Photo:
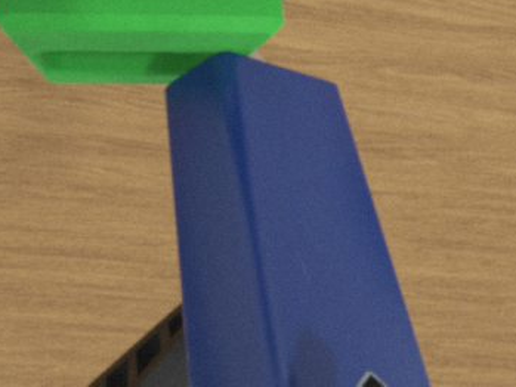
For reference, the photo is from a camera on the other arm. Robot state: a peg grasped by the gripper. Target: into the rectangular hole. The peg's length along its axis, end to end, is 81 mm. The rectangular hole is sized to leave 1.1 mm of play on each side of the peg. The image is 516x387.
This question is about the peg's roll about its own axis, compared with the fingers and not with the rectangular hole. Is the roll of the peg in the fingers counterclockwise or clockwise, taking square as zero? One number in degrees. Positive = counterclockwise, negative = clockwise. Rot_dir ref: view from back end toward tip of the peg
-31

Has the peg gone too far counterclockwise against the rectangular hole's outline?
No

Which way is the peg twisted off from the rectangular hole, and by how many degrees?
Clockwise, 30°

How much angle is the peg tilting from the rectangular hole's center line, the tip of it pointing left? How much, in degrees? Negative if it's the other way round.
4

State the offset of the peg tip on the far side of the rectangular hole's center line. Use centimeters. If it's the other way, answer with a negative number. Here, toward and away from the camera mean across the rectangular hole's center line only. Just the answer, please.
0.62

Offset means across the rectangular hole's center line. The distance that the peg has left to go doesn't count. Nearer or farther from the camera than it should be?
farther

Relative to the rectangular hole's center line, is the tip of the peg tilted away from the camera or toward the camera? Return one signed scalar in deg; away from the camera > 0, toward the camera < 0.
15

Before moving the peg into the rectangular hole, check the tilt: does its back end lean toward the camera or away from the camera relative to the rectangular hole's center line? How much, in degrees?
Toward, 15°

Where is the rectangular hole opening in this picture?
(130, 65)

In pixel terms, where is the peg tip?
(251, 84)

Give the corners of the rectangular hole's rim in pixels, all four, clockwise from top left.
(34, 51), (228, 53), (206, 75), (51, 74)

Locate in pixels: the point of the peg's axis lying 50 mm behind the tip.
(298, 322)

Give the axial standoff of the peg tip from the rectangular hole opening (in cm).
0.45 cm

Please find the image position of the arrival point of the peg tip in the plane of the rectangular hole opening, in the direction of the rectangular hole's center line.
(249, 67)
